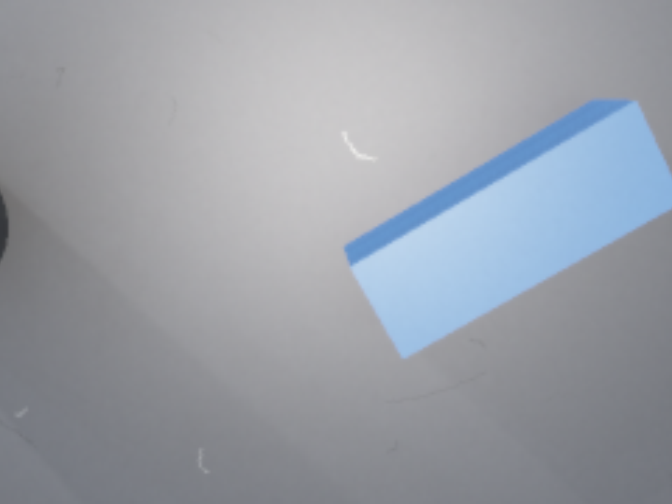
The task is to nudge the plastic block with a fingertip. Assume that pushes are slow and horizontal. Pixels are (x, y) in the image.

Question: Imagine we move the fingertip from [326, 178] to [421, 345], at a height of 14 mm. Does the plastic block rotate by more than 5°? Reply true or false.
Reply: true
